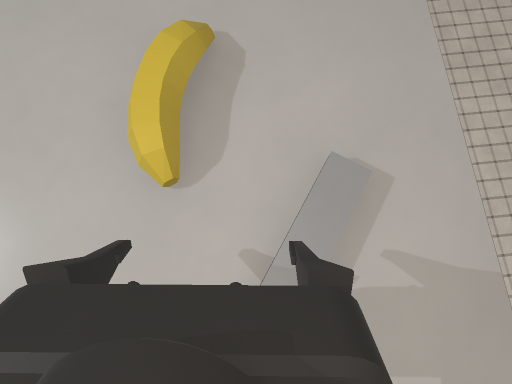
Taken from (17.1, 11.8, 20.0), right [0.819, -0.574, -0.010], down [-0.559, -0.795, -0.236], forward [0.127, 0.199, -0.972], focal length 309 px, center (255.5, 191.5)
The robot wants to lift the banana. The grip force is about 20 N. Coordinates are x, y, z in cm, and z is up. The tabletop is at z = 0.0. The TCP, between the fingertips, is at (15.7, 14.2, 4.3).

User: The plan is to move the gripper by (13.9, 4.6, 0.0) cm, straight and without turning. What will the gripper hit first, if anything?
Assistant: Nothing

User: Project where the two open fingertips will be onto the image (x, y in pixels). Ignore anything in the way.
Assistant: (297, 41) and (432, 41)

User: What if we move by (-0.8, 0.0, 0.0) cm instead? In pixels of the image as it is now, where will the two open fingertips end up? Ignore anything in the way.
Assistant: (117, 252) and (275, 253)

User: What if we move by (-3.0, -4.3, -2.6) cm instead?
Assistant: (140, 344) and (286, 346)
